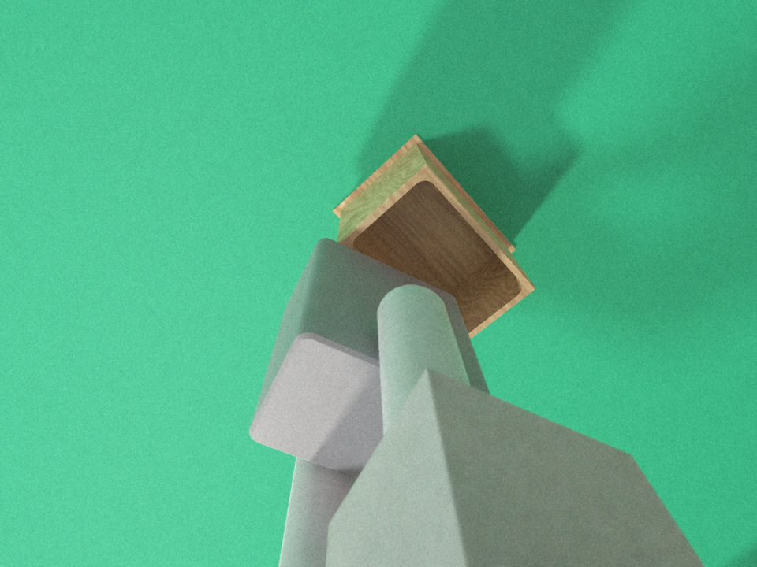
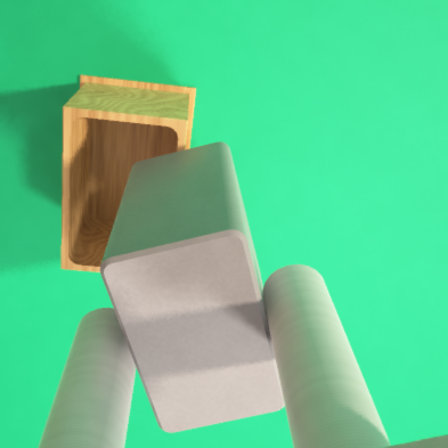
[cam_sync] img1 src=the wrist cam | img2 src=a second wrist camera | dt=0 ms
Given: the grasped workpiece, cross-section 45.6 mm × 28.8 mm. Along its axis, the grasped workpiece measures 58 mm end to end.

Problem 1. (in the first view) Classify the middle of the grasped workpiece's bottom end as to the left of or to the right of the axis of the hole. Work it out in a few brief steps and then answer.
Leading end at [370, 305], hole at [438, 267]
Gap along the axis ≈ 0.1 mm
Pushed straight in, it lands at [370, 305]
Its miss has a component of 74.0 px left
Scale that way ≈ 3.36 px/mm
Offset = 74.0 / 3.36 = 22.0 mm
So: left
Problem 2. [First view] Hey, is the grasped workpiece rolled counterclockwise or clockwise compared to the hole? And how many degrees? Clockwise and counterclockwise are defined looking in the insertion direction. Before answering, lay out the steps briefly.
Across its leading end, its midline runs from [303, 276] to [433, 333]
Matched to the hole, that would run from [318, 256] to [417, 351]
So it's rolled about 21° counterclockwise
So: counterclockwise, 21 degrees
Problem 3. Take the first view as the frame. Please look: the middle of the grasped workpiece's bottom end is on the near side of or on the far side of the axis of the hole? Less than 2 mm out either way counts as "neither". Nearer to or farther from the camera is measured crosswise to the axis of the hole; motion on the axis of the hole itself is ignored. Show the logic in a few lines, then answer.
The first view: leading end at [370, 305], hole at [438, 267]
The second view: leading end at [198, 221], hole at [120, 199]
Let g be the gap along the axis, d the offset away from the first view's camera, and s the offset to the right in the first view
s ≈ -22.1 mm
In the first view it looks 4.2 mm out along the axis: 0.39 g + 0.91 d + 0.16 s = 4.2
In the second view it looks -0.6 mm out along the axis: 0.41 g - 0.86 d - 0.3 s = -0.6
Solving: g = 0.1 mm, d = 8.5 mm
So: far side
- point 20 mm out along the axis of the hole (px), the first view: [448, 295]
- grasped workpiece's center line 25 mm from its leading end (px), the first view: [371, 347]
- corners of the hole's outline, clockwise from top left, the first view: [347, 245], [426, 175], [526, 288], [450, 347]
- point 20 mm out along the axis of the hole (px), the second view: [111, 229]
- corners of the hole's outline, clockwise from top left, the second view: [70, 115], [179, 127], [165, 272], [68, 264]
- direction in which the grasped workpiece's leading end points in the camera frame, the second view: [-0.03, -0.40, 0.92]
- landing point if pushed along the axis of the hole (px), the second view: [198, 221]
